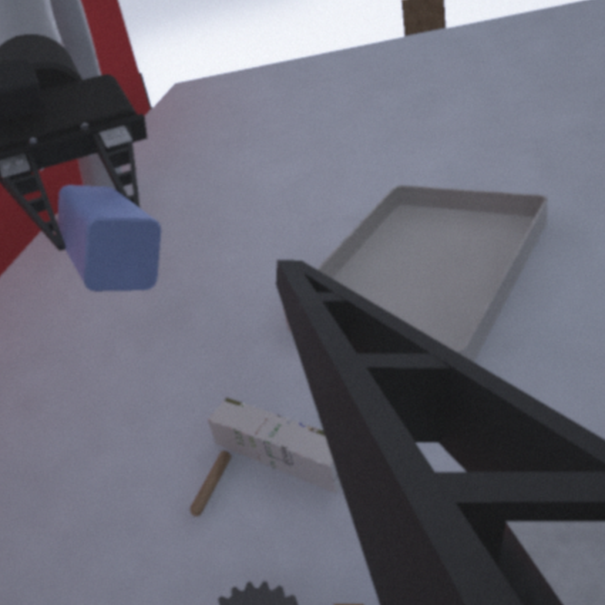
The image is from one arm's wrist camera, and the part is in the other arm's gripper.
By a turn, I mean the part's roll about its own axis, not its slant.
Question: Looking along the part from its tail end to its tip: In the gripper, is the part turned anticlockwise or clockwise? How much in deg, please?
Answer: Anticlockwise, 20°
